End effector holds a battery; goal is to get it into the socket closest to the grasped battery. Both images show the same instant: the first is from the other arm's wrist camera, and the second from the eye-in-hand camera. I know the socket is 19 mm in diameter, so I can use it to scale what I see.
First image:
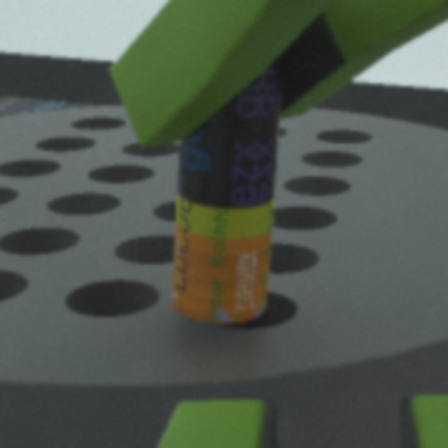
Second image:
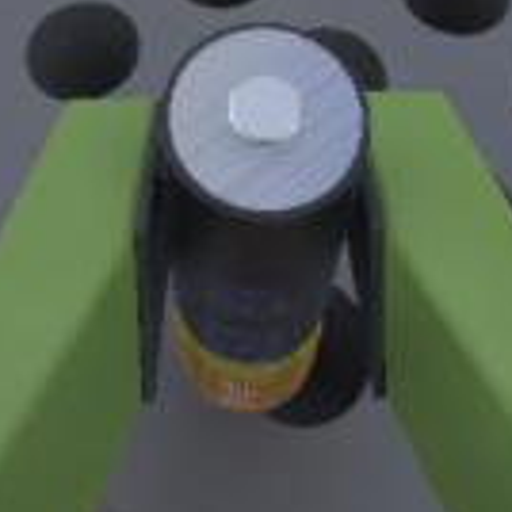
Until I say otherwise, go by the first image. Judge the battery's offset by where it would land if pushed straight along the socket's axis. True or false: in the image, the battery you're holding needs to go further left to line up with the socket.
False

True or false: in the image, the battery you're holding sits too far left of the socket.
True

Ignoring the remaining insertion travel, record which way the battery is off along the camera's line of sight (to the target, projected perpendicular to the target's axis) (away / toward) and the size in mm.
Toward, 4 mm

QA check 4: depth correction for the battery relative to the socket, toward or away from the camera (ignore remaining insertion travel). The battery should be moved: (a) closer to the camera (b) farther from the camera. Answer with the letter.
b

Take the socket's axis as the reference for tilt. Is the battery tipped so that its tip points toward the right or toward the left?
Its tip points toward the left.

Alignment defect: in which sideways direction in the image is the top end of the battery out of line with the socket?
Right

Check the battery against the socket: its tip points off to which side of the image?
Left
